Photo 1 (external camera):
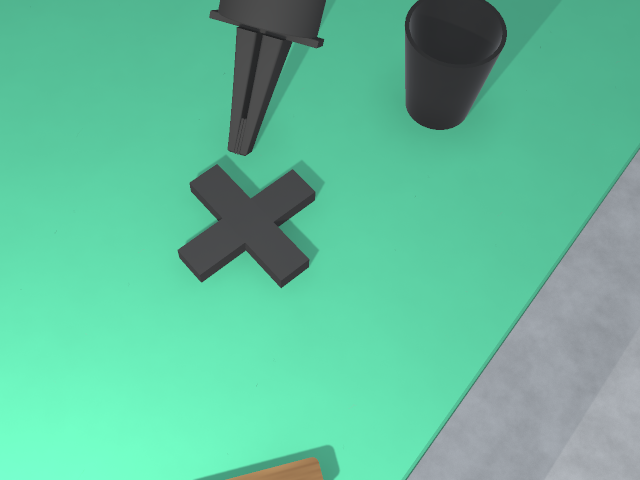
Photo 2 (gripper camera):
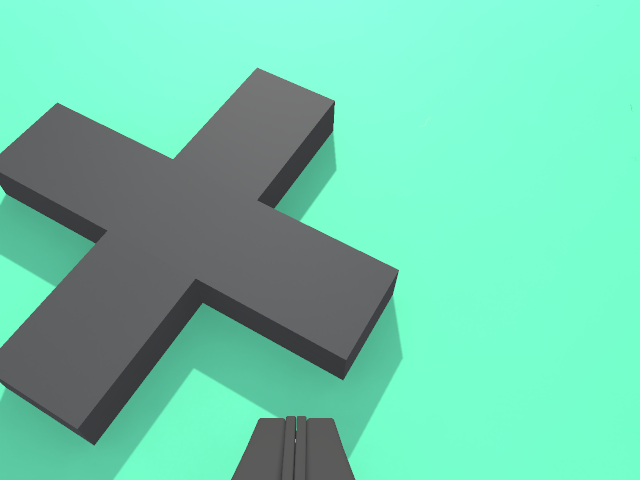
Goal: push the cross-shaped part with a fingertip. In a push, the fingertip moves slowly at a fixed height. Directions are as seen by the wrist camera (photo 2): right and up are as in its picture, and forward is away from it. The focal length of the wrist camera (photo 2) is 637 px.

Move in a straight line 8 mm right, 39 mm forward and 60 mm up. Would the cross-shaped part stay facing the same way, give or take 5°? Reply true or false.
false

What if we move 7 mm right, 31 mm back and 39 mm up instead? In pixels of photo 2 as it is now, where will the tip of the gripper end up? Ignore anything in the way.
(330, 279)

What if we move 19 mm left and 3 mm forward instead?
(210, 446)

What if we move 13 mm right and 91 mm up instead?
(353, 33)
